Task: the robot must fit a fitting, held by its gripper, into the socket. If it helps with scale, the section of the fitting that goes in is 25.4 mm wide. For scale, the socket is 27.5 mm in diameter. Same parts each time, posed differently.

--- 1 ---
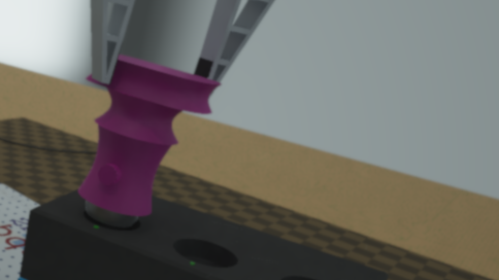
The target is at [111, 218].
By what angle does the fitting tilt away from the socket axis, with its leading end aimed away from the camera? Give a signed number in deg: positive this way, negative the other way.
-3
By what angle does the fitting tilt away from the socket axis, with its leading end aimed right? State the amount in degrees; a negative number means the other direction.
-5
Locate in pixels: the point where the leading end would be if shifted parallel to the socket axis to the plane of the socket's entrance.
[108, 219]

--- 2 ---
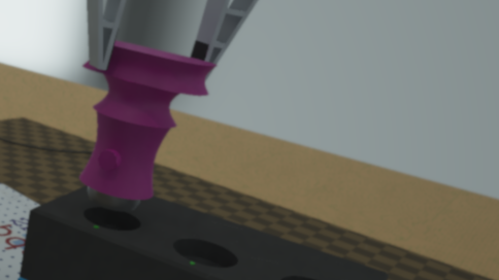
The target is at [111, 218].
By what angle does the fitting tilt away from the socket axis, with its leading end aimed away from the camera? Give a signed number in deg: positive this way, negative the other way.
-1
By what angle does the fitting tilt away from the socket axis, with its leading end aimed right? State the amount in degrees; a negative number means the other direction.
-3
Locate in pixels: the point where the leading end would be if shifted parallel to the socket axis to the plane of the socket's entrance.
[108, 215]

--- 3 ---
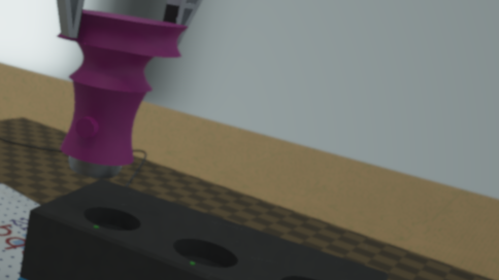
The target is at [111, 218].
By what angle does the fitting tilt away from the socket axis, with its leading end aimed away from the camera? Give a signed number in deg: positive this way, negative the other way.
0
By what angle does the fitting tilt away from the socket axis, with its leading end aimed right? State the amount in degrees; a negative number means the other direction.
0
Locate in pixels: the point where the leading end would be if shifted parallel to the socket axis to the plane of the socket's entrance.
[86, 207]

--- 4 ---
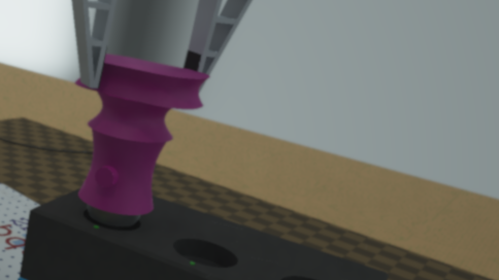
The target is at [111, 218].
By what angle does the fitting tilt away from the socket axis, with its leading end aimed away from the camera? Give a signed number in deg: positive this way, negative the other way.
0
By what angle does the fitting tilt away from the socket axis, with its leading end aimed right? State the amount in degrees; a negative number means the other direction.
0
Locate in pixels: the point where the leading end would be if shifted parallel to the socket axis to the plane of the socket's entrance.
[111, 218]

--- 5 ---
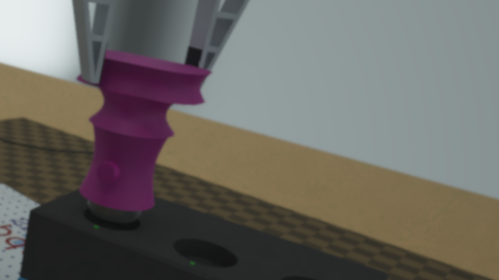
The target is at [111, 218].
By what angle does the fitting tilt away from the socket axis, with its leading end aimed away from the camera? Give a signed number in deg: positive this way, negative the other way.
0
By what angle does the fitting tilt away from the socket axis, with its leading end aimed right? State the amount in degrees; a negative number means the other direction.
0
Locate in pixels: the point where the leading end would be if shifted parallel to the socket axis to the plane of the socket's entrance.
[111, 218]

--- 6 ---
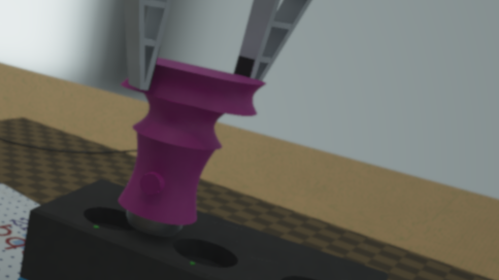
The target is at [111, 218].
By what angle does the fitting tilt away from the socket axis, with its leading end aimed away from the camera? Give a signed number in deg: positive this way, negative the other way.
-1
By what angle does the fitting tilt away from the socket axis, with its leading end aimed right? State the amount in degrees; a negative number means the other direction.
-2
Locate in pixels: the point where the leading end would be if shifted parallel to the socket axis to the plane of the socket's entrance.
[150, 233]

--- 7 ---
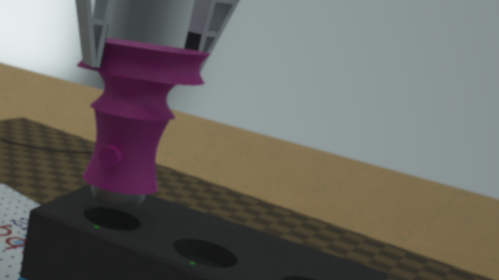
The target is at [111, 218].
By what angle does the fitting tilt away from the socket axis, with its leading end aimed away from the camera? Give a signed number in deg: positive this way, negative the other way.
-2
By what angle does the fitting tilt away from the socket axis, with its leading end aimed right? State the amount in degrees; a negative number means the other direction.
2
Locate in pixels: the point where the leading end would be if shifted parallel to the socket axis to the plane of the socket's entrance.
[112, 216]

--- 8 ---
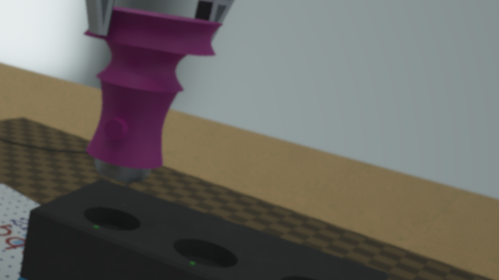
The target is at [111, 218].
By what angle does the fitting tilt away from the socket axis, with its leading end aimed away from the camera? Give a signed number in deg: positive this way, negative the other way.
0
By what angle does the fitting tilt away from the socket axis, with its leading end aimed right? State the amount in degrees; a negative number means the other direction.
0
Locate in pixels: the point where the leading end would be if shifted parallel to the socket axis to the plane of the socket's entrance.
[111, 218]
